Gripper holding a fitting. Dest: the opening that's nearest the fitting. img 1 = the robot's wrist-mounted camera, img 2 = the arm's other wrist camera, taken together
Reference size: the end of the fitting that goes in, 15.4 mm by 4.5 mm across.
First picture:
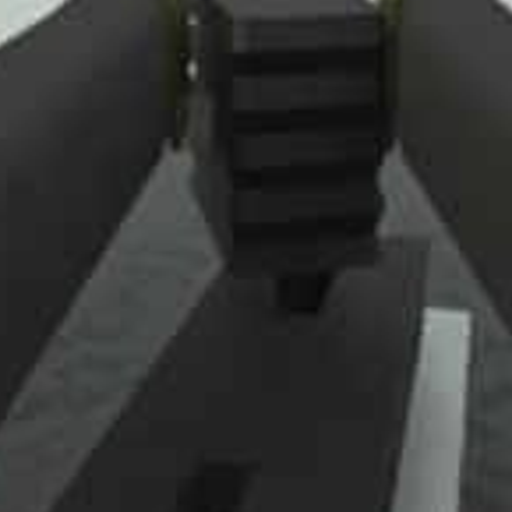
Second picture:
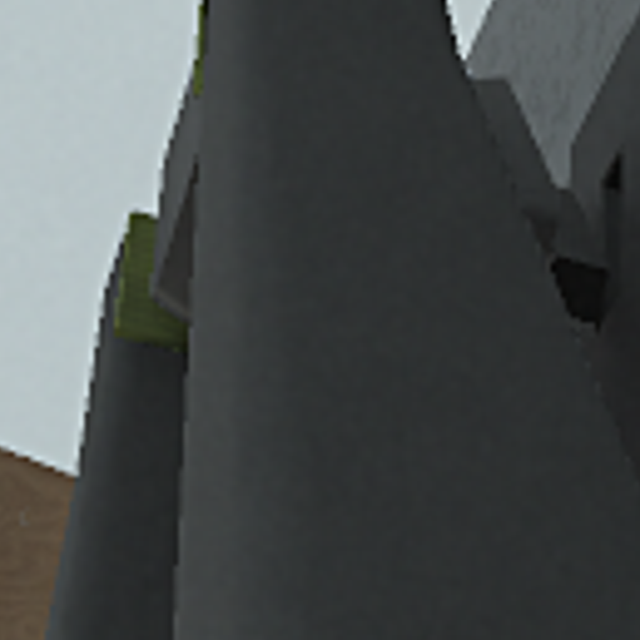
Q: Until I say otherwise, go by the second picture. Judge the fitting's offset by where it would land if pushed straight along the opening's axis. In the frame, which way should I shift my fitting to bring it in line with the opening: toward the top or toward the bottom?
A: top
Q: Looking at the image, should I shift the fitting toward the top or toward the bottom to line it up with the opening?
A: Shift it toward the top of the image.
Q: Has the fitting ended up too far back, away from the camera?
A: Yes
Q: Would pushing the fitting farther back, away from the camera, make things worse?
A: Yes
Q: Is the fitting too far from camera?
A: Yes
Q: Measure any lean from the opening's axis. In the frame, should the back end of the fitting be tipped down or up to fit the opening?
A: up
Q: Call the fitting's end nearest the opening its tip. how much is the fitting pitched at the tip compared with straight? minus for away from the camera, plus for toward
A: -4.0°
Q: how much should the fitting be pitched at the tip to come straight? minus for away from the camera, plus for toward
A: +4.0°
